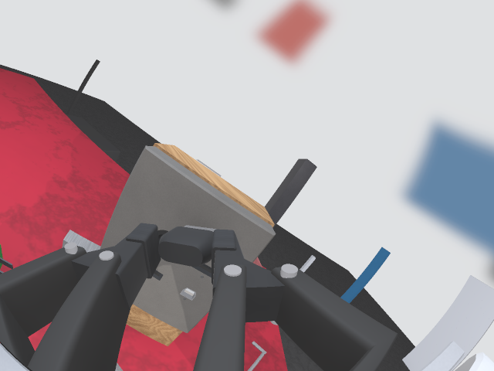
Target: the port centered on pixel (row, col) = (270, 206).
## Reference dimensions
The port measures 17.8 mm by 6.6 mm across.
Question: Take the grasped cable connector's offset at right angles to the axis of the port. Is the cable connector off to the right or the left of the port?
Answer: It's off to the left.
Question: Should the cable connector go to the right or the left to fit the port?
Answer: It should go to the right.
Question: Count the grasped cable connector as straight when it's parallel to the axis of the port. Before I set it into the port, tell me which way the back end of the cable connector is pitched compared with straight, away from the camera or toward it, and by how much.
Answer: Toward the camera by 4°
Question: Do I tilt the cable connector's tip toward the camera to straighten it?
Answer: Yes.
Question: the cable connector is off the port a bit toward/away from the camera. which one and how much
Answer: toward, 25 mm
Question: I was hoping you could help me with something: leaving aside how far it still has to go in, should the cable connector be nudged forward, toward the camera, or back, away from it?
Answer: back
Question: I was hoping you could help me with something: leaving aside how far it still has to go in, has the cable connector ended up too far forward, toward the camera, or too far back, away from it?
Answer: forward
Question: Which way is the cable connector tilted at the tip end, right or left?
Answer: Right
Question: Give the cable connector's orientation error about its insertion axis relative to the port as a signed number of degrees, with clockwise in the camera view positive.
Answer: -31°
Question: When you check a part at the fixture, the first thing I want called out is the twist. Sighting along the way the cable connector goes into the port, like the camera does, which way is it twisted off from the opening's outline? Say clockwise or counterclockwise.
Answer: counterclockwise
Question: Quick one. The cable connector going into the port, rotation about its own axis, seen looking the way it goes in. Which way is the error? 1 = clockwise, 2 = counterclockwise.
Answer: 2
